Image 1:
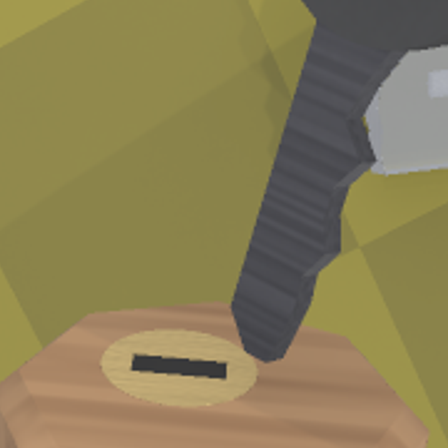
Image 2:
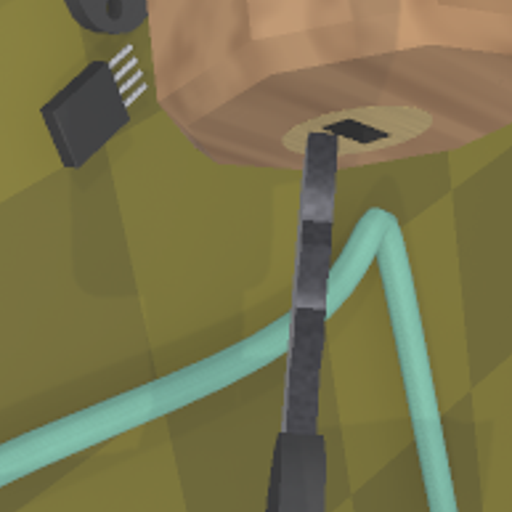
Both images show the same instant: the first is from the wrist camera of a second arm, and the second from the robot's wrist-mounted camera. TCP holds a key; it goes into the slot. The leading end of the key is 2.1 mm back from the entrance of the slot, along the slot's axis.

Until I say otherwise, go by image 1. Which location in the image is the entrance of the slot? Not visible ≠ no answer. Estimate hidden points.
(179, 366)
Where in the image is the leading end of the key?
(263, 355)
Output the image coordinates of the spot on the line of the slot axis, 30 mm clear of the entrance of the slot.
(210, 14)
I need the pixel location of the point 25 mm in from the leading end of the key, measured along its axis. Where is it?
(357, 64)
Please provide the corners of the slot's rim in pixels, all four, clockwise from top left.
(133, 353), (227, 362), (225, 379), (130, 371)
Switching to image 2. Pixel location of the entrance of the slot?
(357, 131)
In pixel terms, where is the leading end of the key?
(322, 138)
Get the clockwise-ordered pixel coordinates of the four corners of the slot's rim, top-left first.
(318, 127), (349, 117), (393, 135), (364, 144)
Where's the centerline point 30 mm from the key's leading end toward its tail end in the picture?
(295, 474)
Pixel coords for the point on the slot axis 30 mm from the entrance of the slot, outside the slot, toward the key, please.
(392, 456)
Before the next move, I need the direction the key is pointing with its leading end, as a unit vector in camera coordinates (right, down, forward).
[0.09, -0.99, 0.11]
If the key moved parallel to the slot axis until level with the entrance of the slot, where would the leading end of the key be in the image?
(319, 114)
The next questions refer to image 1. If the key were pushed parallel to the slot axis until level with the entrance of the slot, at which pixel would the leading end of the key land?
(261, 376)
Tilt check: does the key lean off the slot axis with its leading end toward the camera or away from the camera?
toward
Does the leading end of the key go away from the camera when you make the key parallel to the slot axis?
yes
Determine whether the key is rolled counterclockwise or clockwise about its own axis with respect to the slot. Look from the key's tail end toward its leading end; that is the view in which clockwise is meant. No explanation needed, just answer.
clockwise
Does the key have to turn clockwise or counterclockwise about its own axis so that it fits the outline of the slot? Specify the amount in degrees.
counterclockwise, 37°
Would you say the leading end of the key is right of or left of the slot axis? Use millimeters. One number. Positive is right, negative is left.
7.2
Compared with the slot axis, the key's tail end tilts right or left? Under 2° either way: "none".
right
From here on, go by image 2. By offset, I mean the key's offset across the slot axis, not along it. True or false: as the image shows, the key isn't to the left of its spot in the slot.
False
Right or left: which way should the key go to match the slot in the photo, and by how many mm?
Right, 3.1 mm
